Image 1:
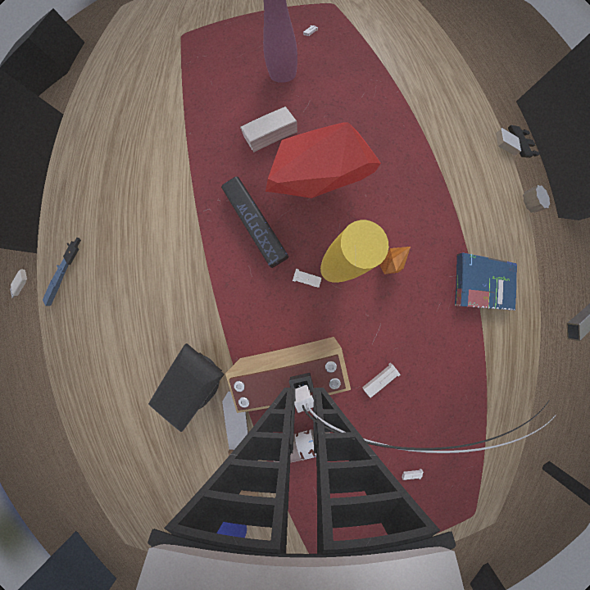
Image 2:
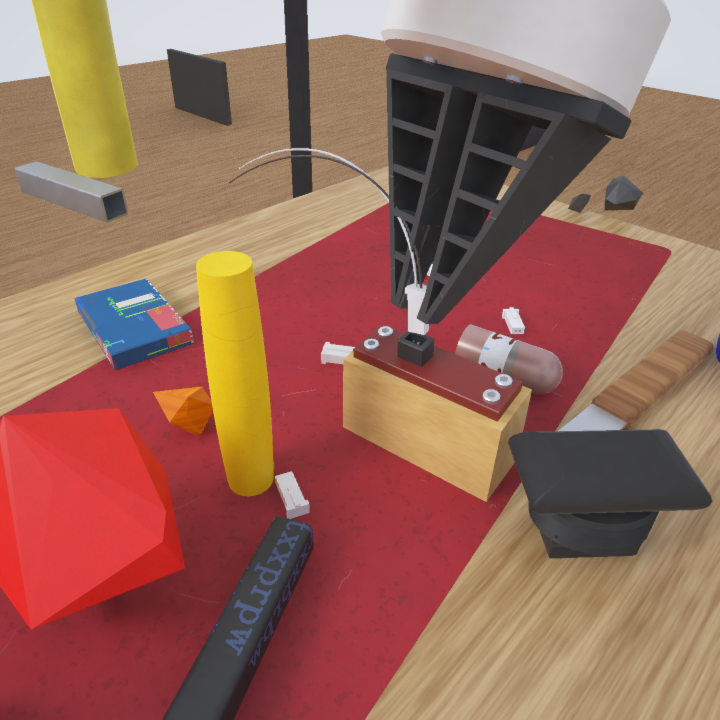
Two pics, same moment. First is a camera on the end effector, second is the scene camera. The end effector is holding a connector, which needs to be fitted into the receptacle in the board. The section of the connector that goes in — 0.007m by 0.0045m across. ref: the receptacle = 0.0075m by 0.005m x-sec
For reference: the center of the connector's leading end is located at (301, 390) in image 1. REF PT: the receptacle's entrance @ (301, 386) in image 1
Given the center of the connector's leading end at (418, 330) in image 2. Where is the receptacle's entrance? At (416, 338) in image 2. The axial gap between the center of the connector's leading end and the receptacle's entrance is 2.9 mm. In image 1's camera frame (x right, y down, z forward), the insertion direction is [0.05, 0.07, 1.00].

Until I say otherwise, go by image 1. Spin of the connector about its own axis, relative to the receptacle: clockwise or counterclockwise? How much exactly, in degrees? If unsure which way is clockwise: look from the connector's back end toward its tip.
8° counterclockwise

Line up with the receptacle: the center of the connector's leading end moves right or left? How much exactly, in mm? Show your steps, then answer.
Tip at (301, 390), receptacle at (301, 386)
Gap along the axis ≈ 2.9 mm
Pushed straight in, it lands at (302, 389)
Its miss has a component of 0.9 px right
Scale that way ≈ 1.93 px/mm
Offset = 0.9 / 1.93 = 0.5 mm
Final answer: 0.5 mm left

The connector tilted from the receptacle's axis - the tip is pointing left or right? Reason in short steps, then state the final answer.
Tip at (301, 390)
10 mm back along its center line: (303, 397)
If it were straight, that would be at (301, 396)
The difference has a component of 2.3 px right
At about 2.12 px/mm, that's 2.3 / 2.12 = 1.1 mm
Its back end leans asin(1.1 / 10) = 6° that way, so its tip points left
Final answer: left

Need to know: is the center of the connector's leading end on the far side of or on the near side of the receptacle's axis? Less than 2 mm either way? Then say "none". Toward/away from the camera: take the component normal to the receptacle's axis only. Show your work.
Image 1: tip at (301, 390), receptacle at (301, 386)
Image 2: tip at (418, 330), receptacle at (416, 338)
Let g be the gap along the axis, d the offset away from image 1's camera, and s the offset to the right in image 1
s ≈ 0.5 mm
In image 1 it looks 2.2 mm out along the axis: 0.28 g + 0.96 d - 0.01 s = 2.2
In image 2 it looks 3.1 mm out along the axis: 0.79 g + 0.4 d + 0.47 s = 3.1
Solving: g = 2.9 mm, d = 1.5 mm
Final answer: none

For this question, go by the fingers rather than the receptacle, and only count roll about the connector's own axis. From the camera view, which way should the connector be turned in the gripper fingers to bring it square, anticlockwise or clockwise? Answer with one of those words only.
clockwise

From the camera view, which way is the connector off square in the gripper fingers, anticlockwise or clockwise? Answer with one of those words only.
anticlockwise
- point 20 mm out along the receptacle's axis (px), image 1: (300, 398)
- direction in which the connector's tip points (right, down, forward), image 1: [-0.05, 0.01, 1.00]
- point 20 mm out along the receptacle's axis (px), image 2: (417, 295)
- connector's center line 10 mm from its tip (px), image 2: (418, 307)
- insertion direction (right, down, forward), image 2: [0.03, 0.77, 0.64]
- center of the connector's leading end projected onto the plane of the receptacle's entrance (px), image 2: (418, 336)
